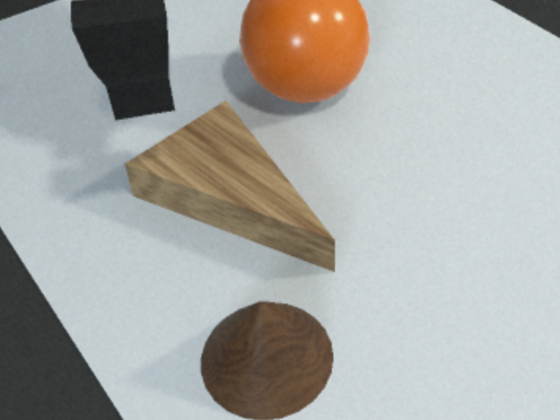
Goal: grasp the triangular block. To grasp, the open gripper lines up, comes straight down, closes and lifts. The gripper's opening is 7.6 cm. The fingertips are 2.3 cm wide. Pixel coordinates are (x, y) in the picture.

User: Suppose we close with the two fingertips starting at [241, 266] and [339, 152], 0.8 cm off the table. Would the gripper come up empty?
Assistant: No.
